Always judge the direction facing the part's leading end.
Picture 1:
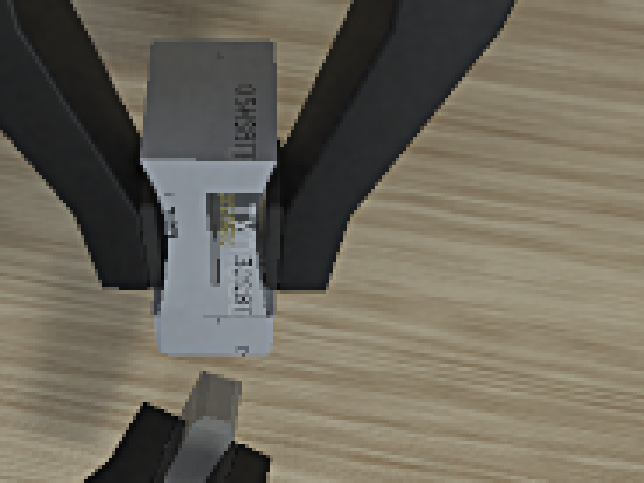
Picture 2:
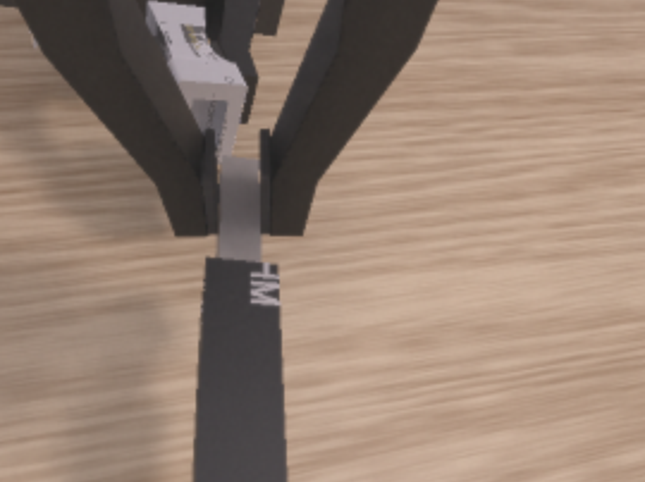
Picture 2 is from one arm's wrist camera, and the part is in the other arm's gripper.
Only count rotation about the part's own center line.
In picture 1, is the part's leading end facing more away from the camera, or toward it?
Away
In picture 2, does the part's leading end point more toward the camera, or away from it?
Toward
